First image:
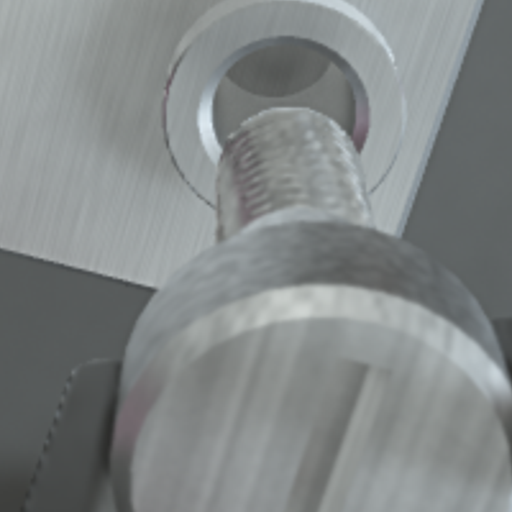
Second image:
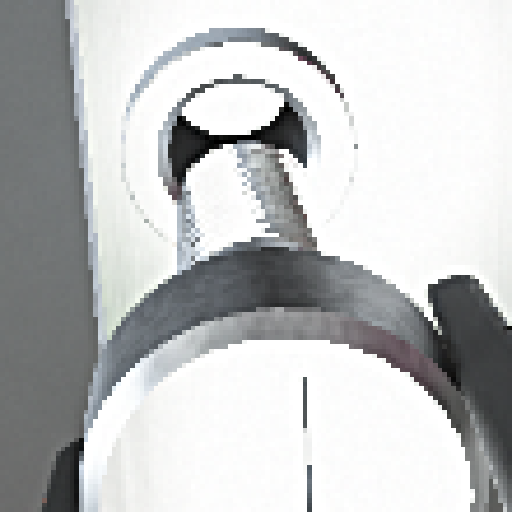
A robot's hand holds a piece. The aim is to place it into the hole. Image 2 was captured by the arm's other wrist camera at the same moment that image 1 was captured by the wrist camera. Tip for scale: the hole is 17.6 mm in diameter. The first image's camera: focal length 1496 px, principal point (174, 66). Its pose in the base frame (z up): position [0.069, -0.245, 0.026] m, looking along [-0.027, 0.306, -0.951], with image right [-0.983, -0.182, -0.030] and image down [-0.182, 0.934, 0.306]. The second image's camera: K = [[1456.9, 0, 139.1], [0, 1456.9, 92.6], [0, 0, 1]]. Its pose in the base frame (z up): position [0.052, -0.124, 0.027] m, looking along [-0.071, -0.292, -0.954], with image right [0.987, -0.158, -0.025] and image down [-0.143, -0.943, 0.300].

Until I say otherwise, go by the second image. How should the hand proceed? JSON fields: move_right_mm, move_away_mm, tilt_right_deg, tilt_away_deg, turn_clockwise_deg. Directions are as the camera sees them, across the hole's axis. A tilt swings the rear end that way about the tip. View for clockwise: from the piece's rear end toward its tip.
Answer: {"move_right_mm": -0.2, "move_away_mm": 0.1, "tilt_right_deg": 0, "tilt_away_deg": 0, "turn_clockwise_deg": 0}
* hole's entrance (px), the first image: (284, 118)
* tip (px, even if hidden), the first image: (288, 171)
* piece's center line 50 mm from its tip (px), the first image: (313, 413)
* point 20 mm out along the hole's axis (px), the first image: (291, 181)
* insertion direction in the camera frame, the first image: [0.03, -0.31, 0.95]
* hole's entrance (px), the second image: (238, 155)
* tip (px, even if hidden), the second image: (246, 205)
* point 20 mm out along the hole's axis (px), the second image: (246, 216)
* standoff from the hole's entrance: 17.0 mm
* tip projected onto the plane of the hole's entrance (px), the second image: (240, 154)
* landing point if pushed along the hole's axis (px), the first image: (282, 118)
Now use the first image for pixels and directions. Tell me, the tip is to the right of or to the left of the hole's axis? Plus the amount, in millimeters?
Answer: left, 0.2 mm
